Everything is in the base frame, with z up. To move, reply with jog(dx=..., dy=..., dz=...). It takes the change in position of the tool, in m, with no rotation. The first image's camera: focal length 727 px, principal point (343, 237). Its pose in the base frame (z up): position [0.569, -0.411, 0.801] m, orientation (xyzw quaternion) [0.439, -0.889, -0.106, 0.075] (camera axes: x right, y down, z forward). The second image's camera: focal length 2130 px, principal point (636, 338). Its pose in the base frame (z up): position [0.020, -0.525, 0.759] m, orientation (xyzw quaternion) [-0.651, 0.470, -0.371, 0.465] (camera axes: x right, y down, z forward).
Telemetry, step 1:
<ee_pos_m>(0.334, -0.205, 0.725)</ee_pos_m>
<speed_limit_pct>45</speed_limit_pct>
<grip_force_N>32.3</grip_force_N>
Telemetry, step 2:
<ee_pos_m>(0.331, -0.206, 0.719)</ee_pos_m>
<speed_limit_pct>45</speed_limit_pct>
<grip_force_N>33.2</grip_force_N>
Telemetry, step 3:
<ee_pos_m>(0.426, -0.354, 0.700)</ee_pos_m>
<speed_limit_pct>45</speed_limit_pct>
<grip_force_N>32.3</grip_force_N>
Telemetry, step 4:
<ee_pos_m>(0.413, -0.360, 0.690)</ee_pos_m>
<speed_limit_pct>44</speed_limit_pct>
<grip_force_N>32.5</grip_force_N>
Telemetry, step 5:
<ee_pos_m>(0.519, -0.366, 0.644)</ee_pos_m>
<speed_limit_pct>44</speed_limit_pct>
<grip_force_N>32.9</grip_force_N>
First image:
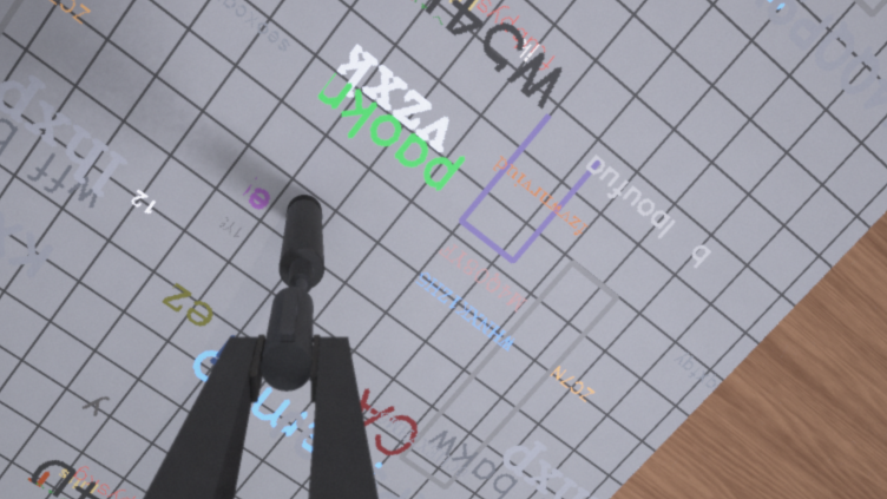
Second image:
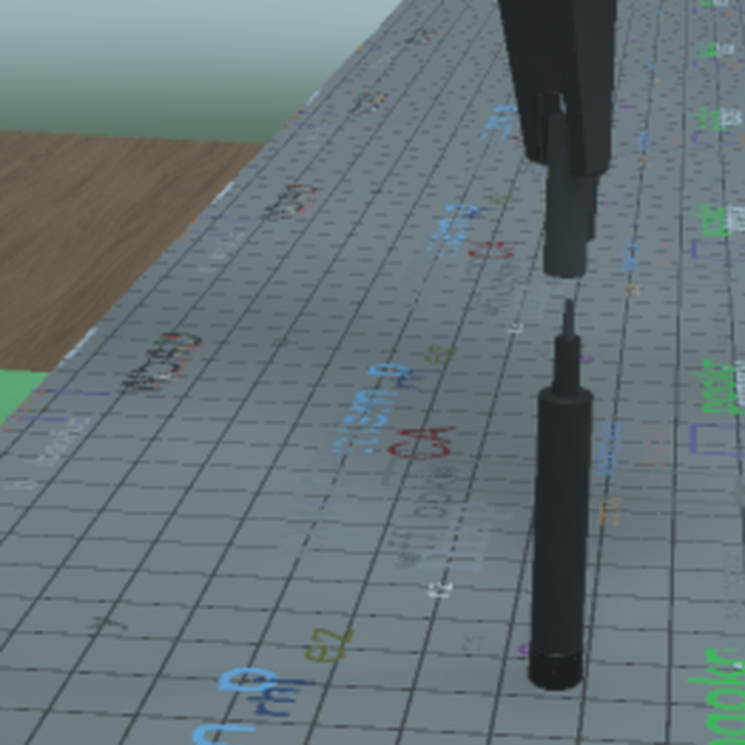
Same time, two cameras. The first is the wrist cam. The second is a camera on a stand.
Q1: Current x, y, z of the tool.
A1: (0.519, -0.366, 0.644)

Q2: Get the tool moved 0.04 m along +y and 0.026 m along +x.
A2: jog(dx=0.026, dy=0.040, dz=0.000)

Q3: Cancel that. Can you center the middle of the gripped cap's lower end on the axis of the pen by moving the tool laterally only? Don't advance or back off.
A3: jog(dx=-0.001, dy=-0.002, dz=0.000)

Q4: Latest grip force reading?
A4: 32.9 N
